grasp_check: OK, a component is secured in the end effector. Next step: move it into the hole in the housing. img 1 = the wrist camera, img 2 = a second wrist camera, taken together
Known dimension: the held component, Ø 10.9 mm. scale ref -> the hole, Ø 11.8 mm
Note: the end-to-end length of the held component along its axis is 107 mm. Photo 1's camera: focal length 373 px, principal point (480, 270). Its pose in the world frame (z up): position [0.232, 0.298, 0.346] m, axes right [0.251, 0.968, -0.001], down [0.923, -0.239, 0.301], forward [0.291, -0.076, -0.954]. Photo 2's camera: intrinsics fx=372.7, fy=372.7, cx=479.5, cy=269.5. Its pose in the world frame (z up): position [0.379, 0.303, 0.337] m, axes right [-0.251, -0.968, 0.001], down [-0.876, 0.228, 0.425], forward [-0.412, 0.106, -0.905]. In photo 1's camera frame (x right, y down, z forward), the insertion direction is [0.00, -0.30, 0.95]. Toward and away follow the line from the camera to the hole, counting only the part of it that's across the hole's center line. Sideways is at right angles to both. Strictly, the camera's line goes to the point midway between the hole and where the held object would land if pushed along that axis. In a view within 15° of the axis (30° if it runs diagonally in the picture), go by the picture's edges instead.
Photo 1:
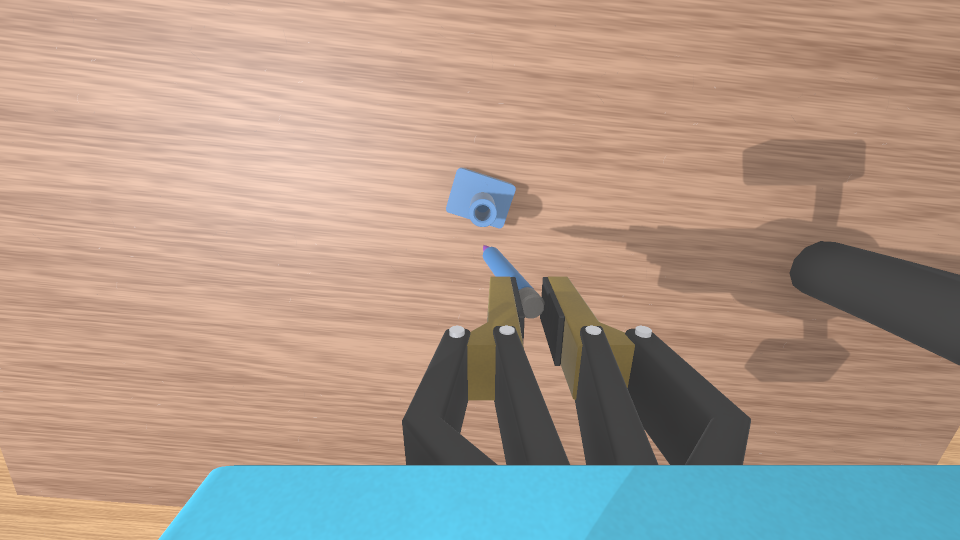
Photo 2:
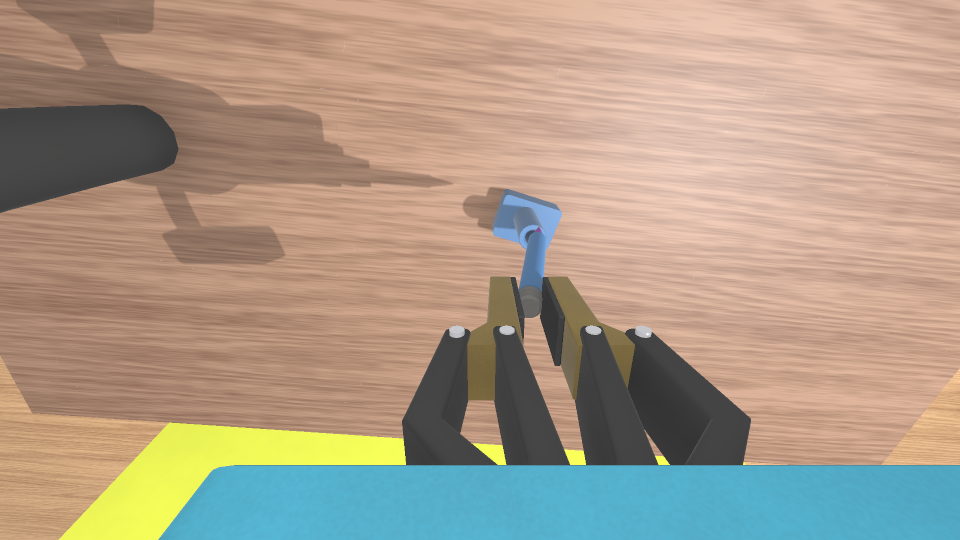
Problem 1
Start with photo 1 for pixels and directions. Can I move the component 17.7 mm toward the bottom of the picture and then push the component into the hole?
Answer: Not yet. That move goes the wrong way. Swing the component's tail end 11° left, pivoting on its leading end. Move the component 17.7 mm toward the top of the picture. Then guide it straight in.
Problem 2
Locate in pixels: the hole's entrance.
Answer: (482, 213)
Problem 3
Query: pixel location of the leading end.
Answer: (483, 245)
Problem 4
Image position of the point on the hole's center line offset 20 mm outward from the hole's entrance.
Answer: (483, 217)
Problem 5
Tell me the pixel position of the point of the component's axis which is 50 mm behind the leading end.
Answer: (500, 267)
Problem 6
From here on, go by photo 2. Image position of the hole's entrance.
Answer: (532, 238)
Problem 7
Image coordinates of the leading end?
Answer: (539, 227)
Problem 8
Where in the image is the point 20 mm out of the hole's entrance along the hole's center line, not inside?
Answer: (536, 247)
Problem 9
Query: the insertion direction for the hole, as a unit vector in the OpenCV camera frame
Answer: [0.00, -0.43, 0.91]
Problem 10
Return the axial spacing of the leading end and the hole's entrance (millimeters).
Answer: 27.3 mm
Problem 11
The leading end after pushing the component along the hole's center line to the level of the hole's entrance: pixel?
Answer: (533, 215)
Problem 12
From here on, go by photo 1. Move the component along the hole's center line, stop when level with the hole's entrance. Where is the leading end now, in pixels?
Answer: (483, 236)
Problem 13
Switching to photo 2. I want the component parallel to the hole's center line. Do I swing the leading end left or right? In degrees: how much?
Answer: Left, 10°
